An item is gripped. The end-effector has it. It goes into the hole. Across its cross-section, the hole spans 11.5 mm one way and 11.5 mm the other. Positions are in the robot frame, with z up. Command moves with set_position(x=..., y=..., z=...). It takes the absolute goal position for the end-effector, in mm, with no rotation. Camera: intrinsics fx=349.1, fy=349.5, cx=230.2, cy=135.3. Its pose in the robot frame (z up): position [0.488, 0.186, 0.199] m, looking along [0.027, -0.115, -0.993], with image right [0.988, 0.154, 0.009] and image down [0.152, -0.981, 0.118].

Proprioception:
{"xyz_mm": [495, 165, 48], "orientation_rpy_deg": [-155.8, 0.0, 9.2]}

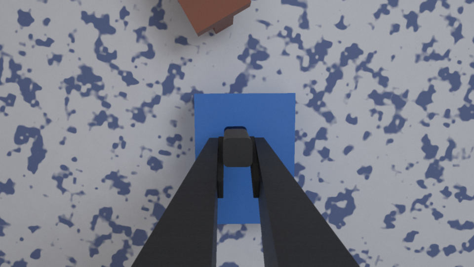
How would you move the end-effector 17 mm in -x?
set_position(x=478, y=165, z=48)

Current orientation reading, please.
[-155.8, 0.0, 9.2]

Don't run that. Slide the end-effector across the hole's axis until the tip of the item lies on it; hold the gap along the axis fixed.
set_position(x=495, y=165, z=48)
